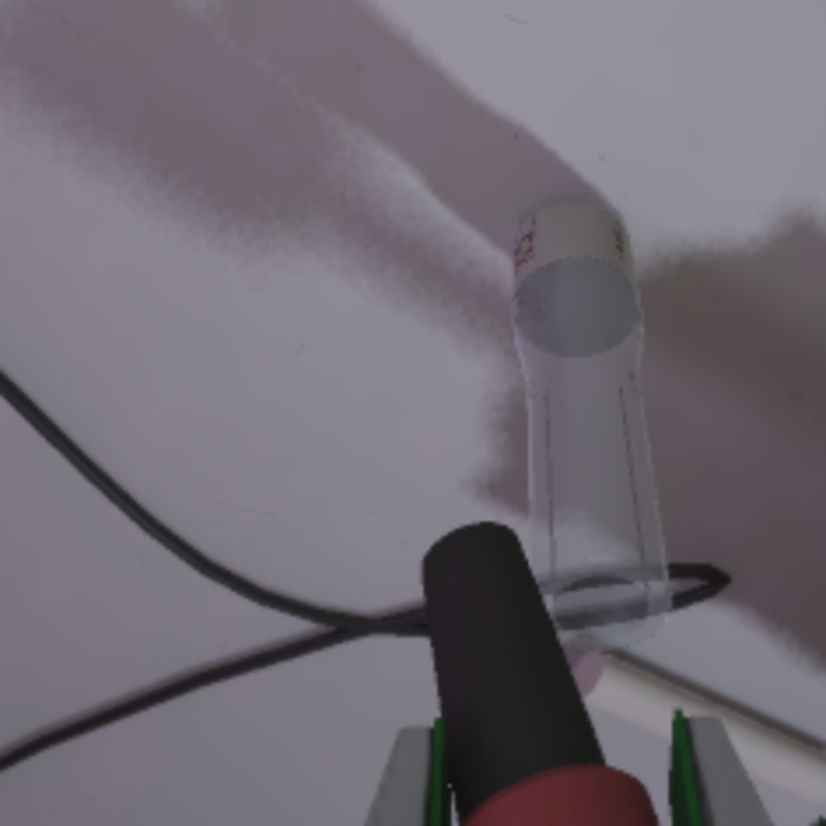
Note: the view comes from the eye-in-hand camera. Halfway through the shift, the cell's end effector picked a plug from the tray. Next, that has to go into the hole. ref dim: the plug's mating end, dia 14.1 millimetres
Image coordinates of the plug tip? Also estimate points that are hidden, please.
(471, 558)

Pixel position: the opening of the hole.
(601, 608)

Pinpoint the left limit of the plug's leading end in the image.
(421, 572)

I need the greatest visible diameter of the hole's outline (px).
97 px

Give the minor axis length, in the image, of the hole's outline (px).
64 px

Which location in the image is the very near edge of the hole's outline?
(601, 575)

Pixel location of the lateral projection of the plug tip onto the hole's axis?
(616, 784)

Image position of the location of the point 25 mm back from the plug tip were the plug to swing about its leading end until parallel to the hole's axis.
(461, 818)

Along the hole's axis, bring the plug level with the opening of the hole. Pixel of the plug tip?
(477, 394)

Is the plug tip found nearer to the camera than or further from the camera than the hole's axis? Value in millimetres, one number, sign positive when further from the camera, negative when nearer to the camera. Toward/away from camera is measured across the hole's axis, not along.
-43

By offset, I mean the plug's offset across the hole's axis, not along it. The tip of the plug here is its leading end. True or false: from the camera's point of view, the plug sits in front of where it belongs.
True

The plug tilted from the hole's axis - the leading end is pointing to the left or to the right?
left

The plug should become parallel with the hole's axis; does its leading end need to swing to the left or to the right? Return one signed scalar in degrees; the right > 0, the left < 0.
16

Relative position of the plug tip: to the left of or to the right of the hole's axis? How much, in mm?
left, 16 mm

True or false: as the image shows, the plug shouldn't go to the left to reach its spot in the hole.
True
